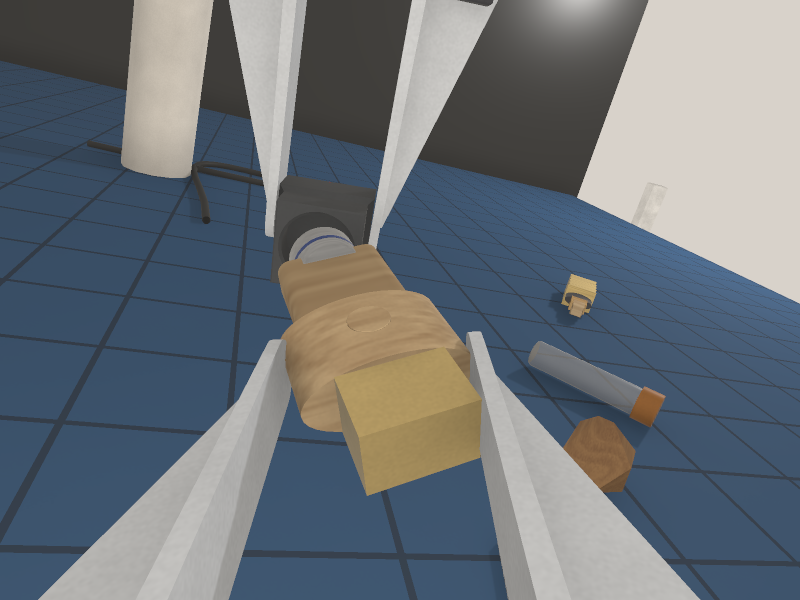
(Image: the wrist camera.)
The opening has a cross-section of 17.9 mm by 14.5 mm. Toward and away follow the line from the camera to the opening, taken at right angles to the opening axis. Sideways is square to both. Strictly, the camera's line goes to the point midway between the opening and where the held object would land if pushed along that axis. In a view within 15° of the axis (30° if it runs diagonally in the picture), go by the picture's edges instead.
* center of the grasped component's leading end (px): (321, 255)
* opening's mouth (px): (316, 249)
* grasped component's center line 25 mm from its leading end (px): (349, 308)
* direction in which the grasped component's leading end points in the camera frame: [-0.34, -0.50, 0.80]
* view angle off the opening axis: 20 degrees
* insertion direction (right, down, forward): [0.00, -0.40, 0.92]
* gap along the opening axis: 4.8 mm
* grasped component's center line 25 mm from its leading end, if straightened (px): (305, 296)
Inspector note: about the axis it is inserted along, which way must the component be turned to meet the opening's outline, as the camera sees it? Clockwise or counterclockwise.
clockwise
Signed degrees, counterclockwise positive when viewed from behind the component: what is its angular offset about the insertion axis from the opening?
+15
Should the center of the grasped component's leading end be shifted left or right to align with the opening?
left
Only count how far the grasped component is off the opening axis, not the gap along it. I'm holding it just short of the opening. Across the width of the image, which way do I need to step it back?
To the left.
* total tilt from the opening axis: 22 degrees
